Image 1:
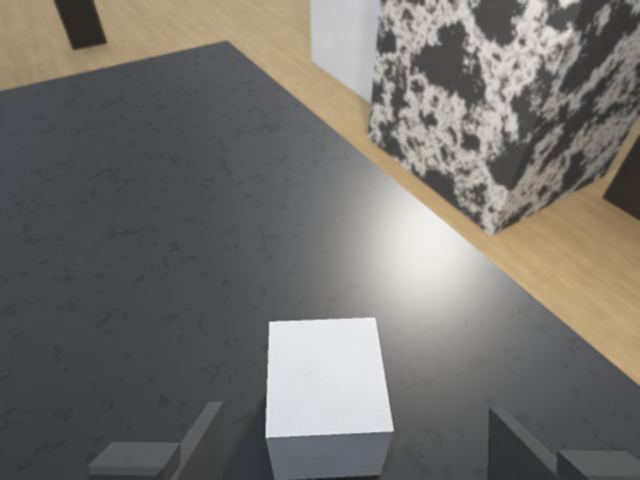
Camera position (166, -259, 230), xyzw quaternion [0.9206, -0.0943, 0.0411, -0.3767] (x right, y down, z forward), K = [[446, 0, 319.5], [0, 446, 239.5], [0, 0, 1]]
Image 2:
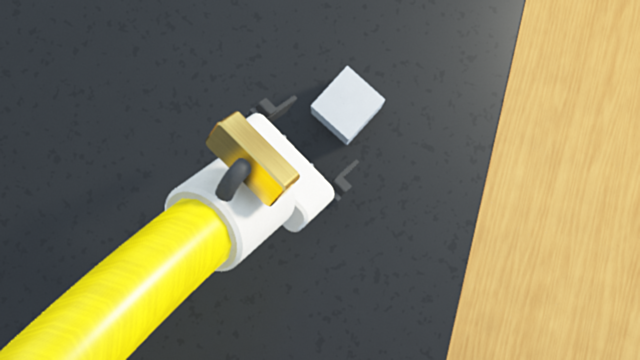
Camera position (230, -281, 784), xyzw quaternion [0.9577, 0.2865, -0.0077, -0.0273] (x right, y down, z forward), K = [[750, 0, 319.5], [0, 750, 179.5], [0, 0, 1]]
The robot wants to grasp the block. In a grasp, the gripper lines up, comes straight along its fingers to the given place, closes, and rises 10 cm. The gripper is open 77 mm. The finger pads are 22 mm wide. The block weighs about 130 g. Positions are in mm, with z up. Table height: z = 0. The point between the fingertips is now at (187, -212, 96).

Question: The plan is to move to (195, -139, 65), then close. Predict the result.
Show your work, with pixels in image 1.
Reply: Open fingertips: (242, 299) and (410, 302)
Their height above the table: 65 mm
Way in: clear.
Between the pads: nothing. They close 6 mm to the side of it.
Answer: The fingers miss it, and close on air.

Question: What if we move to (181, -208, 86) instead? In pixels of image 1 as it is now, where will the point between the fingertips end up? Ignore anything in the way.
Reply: (331, 442)

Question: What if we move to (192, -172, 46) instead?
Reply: (335, 388)

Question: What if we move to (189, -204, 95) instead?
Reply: (352, 415)
